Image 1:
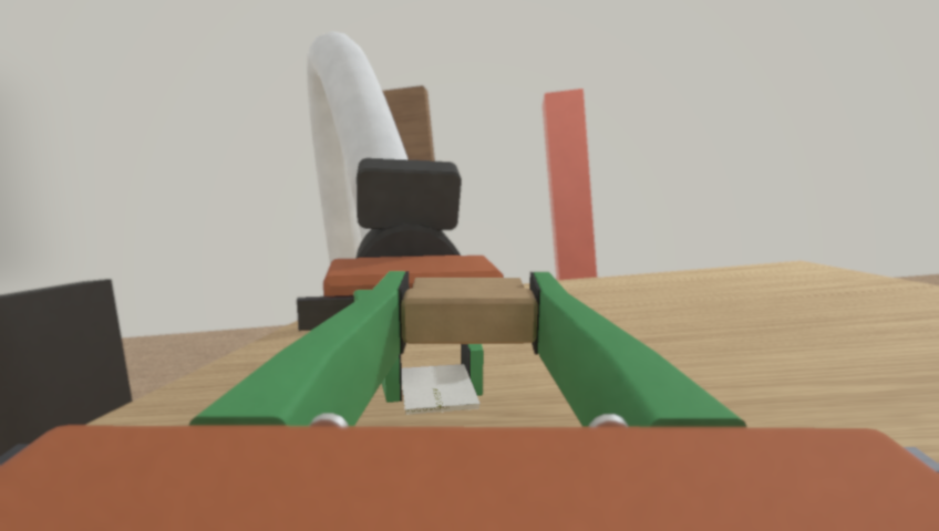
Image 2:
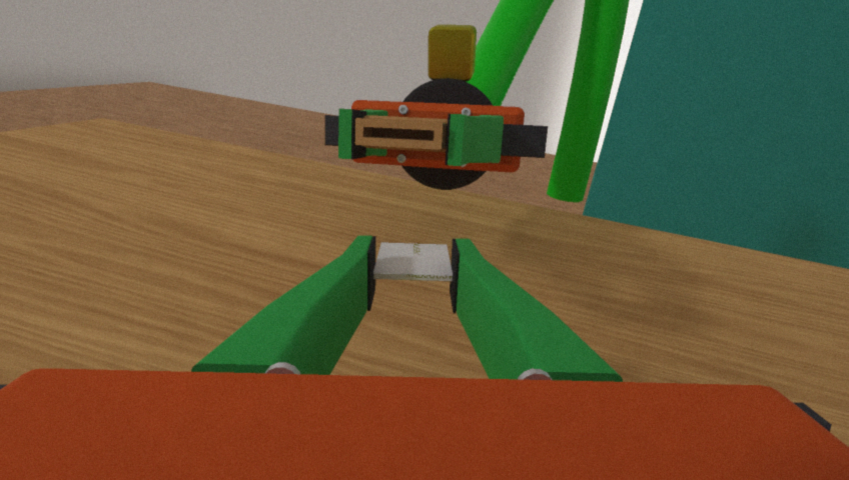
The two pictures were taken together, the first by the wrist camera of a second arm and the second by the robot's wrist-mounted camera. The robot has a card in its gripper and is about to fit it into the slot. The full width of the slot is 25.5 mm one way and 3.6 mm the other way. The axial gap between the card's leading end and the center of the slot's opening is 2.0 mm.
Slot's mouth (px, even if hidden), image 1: (468, 292)
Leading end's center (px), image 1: (443, 409)
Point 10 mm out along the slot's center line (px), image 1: (467, 282)
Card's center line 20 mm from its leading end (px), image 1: (436, 382)
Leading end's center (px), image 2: (414, 246)
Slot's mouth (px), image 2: (398, 133)
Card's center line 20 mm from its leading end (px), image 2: (413, 264)
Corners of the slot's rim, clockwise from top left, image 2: (363, 126), (434, 130), (433, 141), (363, 137)
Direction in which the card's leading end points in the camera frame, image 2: [-0.02, -0.28, 0.96]
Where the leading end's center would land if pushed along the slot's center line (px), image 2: (414, 244)
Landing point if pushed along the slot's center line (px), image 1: (442, 412)
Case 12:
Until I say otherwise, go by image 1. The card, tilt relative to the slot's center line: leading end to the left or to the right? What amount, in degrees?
9° right
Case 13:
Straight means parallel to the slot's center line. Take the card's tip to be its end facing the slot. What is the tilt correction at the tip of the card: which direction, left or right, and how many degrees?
Left, 9°
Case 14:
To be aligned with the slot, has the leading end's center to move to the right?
Yes
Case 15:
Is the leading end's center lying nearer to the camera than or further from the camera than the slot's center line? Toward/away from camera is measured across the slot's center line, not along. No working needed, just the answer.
Further
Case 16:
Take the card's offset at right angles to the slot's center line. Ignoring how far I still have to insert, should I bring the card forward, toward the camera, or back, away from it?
I should bring it forward.
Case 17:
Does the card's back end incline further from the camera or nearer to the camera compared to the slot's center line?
Further
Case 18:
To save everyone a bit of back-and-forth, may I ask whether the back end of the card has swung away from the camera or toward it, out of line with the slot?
Away
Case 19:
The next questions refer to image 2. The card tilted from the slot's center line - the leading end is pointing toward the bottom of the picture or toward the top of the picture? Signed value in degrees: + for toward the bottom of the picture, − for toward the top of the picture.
-3
